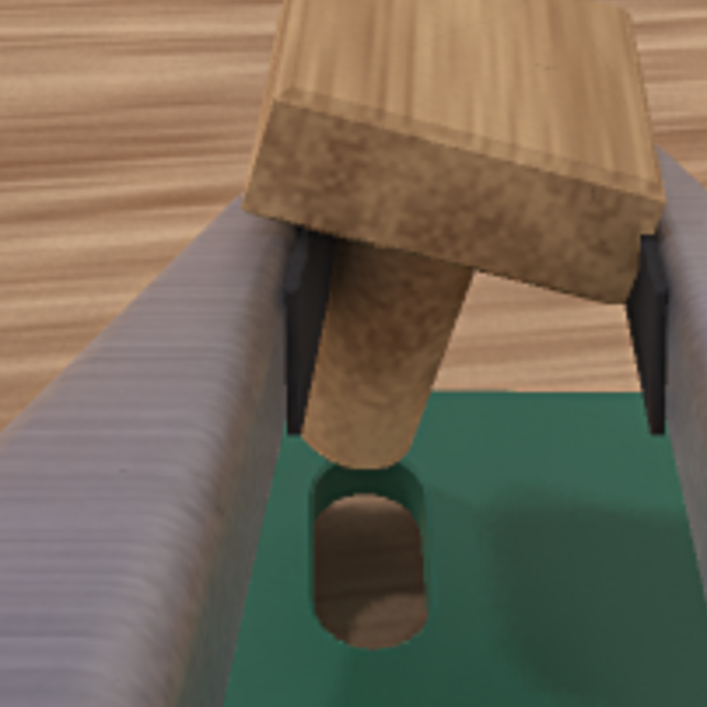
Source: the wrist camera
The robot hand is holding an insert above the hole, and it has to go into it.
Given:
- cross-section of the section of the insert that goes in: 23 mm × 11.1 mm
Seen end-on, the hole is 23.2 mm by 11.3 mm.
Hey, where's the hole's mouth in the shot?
(371, 543)

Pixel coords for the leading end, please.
(353, 391)

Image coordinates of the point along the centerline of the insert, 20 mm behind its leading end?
(413, 220)

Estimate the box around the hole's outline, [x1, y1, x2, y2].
[313, 453, 432, 644]

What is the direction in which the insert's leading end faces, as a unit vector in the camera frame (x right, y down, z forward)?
[-0.30, 0.87, 0.39]

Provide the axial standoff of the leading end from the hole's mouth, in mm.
16.6

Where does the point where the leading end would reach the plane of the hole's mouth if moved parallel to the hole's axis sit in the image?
(345, 512)

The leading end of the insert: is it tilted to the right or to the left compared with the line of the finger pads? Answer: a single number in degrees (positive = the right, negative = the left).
-17.2

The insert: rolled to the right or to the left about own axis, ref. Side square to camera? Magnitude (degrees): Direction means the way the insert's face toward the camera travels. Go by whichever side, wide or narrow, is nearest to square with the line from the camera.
9.5° right

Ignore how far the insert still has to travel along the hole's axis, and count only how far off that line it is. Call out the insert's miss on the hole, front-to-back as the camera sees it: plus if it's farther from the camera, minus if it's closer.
+3.6 mm

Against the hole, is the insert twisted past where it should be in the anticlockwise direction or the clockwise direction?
clockwise

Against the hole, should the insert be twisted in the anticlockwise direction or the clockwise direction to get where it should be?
anticlockwise

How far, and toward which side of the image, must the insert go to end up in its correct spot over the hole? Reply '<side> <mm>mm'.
right 2.8mm

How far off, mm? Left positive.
2.8 mm

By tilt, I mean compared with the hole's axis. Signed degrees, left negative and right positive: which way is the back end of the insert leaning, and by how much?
+12.1°

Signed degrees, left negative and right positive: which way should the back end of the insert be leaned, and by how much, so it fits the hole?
-12.1°

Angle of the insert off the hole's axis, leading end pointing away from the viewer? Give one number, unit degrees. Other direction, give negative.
-6.8

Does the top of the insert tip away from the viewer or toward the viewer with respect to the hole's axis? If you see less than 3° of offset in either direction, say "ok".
Away
